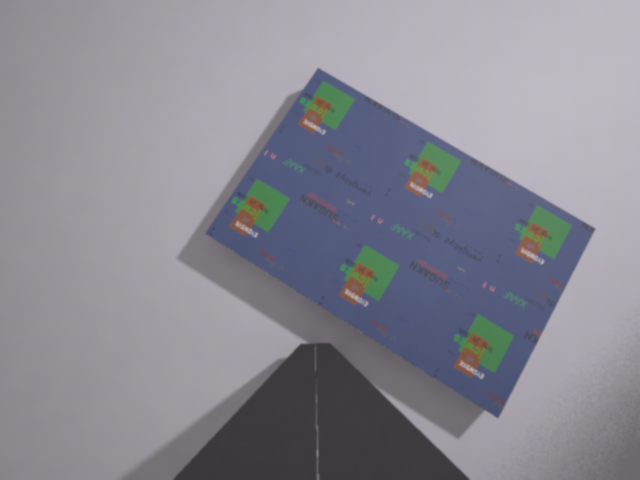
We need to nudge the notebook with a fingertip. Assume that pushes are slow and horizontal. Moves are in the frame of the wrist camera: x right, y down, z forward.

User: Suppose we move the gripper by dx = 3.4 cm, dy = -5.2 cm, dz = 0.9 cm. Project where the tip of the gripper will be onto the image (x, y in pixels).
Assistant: [392, 235]

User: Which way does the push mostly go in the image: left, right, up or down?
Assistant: up

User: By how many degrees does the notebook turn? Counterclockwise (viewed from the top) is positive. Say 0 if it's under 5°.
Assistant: 0
